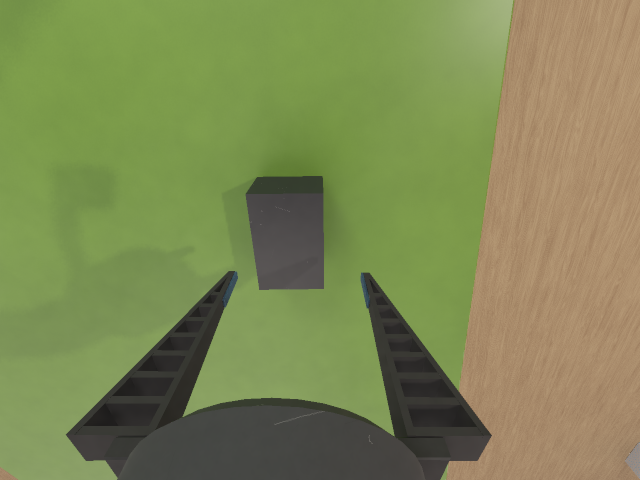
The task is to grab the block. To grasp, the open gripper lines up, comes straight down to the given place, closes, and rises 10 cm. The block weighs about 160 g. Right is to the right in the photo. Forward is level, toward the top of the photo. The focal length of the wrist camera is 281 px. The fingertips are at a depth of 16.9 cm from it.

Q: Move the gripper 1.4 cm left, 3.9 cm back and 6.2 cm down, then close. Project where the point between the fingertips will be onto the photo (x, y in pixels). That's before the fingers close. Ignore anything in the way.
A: (289, 269)

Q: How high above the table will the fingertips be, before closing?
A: 2.2 cm

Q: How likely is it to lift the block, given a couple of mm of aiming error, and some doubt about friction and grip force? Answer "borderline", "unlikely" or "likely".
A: likely

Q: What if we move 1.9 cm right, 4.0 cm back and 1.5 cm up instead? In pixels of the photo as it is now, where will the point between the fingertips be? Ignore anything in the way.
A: (330, 341)

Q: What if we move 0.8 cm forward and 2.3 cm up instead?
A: (296, 288)

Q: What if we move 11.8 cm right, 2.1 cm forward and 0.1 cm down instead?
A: (503, 242)

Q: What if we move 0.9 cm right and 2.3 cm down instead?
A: (315, 255)
